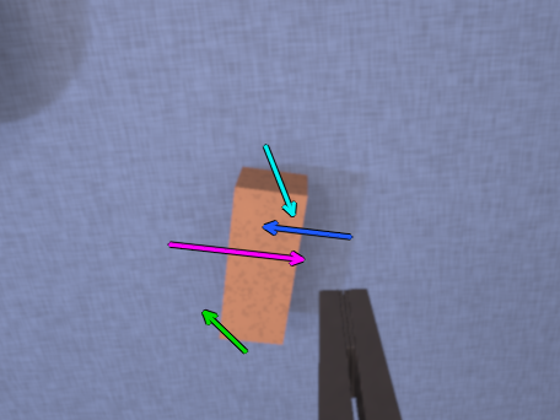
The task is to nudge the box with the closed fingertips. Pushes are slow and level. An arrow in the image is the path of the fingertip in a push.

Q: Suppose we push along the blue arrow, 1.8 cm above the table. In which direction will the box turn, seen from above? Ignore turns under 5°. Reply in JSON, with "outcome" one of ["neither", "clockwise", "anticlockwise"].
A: {"outcome": "anticlockwise"}
